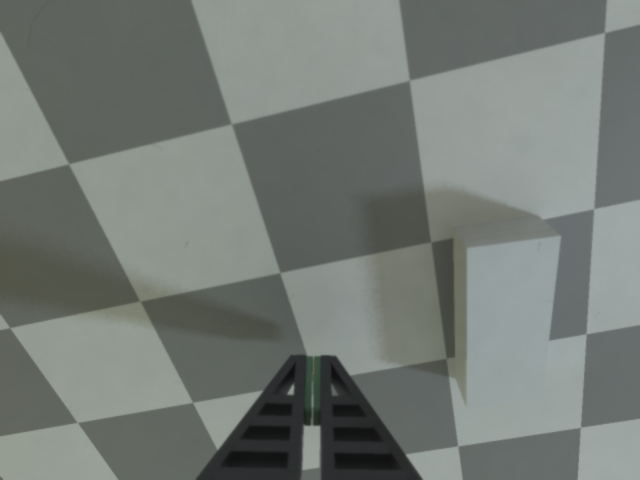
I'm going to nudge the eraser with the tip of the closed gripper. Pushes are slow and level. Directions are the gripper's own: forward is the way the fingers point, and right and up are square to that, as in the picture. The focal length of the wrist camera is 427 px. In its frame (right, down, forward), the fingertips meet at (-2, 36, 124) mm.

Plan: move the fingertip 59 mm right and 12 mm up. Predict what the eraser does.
It slides, and turns counterclockwise by about 40° (seen from above).

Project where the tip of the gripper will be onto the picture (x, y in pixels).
(527, 334)

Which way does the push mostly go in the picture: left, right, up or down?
right
